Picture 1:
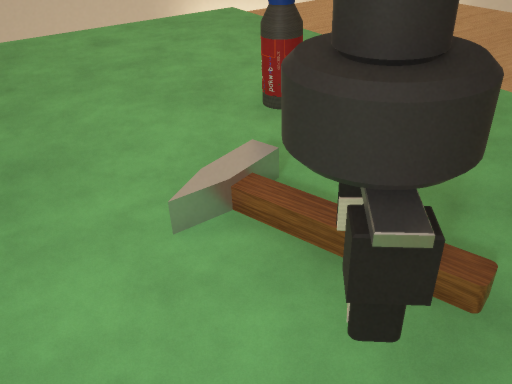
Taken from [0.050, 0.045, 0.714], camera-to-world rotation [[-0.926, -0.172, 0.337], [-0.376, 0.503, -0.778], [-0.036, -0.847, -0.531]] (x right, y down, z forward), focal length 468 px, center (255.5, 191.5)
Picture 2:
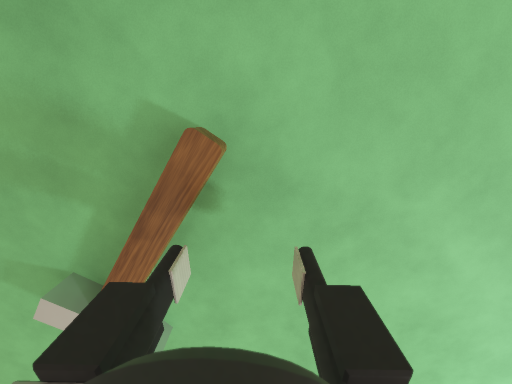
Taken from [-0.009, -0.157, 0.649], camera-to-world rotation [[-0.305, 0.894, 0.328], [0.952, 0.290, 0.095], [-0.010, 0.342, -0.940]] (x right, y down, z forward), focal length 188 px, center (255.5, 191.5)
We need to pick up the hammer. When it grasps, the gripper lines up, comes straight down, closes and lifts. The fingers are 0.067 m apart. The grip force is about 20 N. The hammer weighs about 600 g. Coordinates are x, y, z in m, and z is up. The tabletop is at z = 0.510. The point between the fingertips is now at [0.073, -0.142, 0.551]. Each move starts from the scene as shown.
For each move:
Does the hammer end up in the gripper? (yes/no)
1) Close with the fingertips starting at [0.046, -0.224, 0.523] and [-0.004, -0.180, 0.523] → no
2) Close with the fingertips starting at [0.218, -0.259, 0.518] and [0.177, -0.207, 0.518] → yes
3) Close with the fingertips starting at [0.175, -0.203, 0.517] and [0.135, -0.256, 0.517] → yes
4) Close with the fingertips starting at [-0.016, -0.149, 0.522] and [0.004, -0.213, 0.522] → no
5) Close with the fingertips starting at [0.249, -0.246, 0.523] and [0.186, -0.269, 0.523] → no
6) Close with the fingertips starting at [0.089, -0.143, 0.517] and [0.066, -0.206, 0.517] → no
